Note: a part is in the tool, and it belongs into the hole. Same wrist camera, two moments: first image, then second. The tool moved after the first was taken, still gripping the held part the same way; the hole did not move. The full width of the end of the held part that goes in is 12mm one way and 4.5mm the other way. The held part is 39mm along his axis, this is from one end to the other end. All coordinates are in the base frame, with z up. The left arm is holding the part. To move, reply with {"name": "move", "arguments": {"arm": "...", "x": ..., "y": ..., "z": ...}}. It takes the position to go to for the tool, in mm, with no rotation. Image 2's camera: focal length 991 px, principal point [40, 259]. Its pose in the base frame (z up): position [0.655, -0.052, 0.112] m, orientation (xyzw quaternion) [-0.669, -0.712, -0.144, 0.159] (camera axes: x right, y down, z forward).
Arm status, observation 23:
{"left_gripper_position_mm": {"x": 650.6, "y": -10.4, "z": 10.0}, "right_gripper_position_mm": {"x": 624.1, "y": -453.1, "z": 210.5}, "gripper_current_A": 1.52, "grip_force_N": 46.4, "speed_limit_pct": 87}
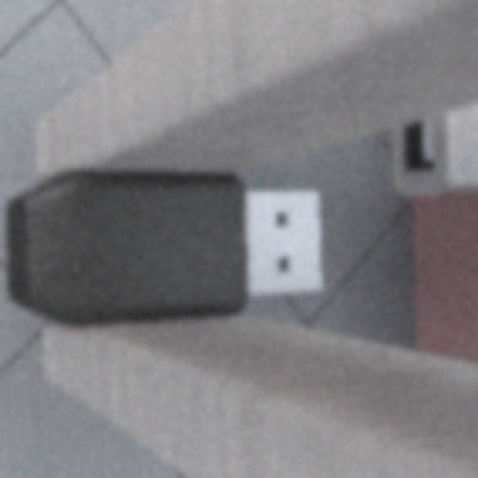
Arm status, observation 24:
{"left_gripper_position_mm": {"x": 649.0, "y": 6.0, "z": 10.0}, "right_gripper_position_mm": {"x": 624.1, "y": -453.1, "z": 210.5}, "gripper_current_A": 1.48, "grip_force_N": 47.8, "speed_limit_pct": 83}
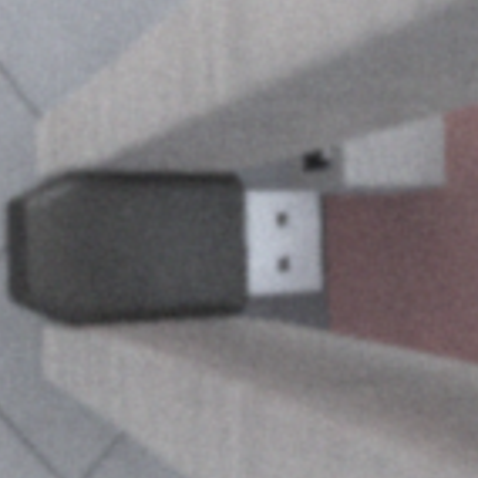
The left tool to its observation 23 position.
{"name": "move", "arguments": {"arm": "left", "x": 650.6, "y": -10.4, "z": 10.0}}
